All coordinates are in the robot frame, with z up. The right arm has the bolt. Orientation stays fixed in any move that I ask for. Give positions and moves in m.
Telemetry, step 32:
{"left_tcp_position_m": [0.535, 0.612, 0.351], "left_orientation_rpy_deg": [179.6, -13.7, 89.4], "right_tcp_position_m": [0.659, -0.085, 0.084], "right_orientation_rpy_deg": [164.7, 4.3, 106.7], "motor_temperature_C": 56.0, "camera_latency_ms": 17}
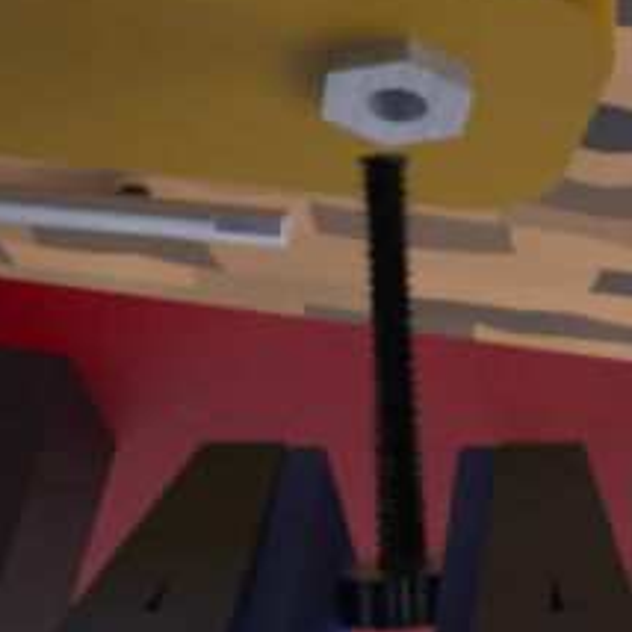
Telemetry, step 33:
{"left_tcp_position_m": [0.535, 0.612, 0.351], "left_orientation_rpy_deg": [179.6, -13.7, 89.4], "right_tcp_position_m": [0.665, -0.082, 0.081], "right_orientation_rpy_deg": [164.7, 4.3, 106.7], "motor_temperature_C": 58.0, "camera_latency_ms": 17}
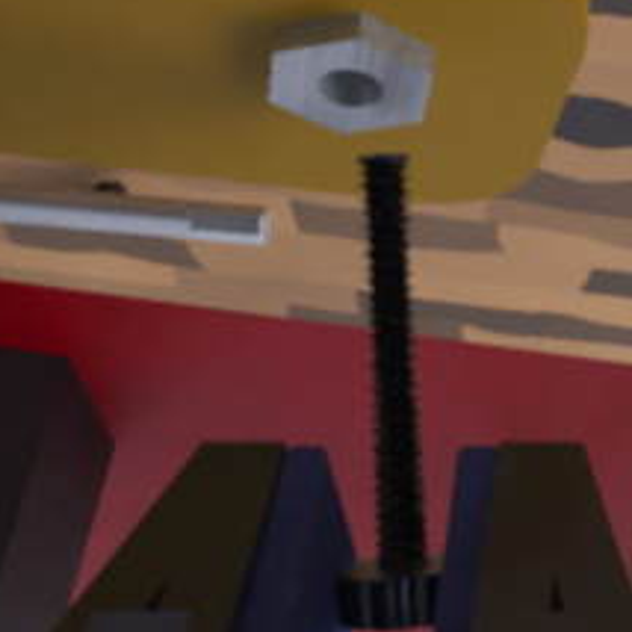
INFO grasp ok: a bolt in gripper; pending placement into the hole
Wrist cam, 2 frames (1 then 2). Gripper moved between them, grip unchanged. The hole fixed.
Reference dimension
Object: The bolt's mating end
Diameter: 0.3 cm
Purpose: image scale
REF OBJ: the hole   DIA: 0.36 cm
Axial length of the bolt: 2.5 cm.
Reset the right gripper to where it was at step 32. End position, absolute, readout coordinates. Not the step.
[0.659, -0.085, 0.084]

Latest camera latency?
17 ms
